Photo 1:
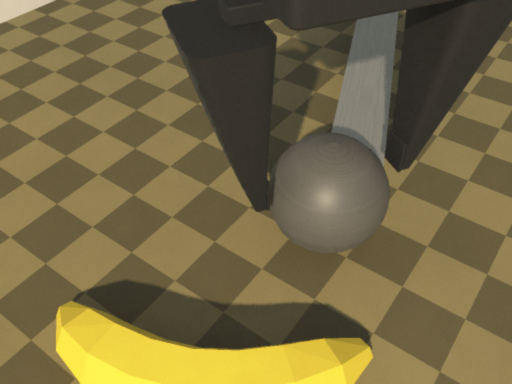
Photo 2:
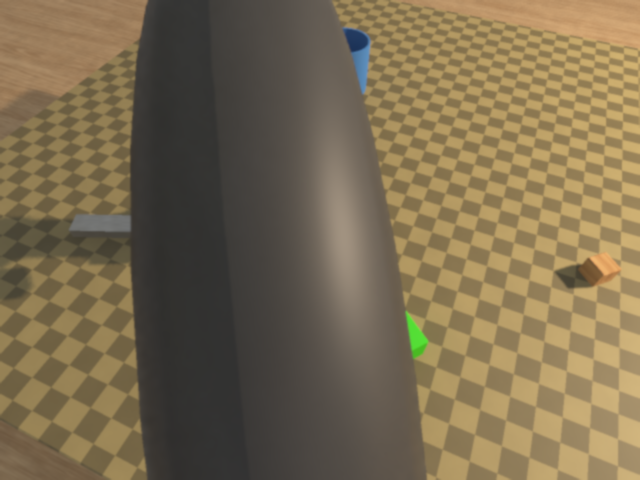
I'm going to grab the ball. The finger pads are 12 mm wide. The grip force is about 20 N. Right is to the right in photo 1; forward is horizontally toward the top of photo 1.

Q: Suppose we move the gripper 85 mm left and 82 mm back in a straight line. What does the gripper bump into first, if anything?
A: The ball
